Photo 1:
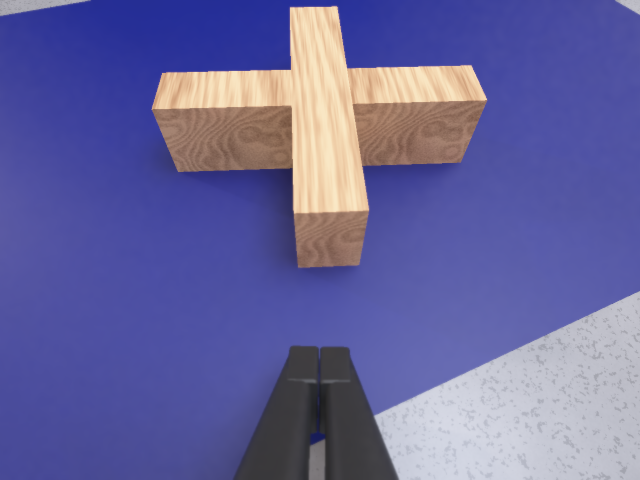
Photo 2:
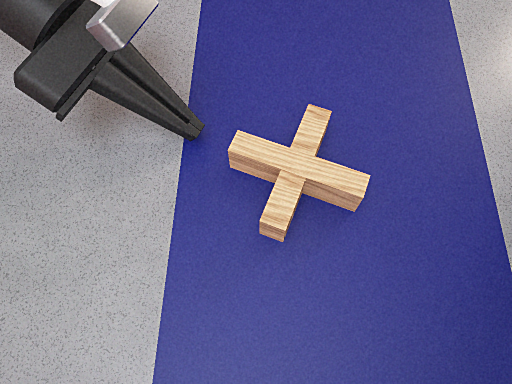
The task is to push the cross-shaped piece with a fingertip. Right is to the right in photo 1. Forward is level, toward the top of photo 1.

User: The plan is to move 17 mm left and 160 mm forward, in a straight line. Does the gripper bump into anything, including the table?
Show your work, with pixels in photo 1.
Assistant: Path of the gripper's tip: (319, 370) to (287, 61)
Height above the table: 12 mm to 12 mm
After 37 mm, a finger hits the cross-shaped piece at (295, 240).
Answer: Yes.
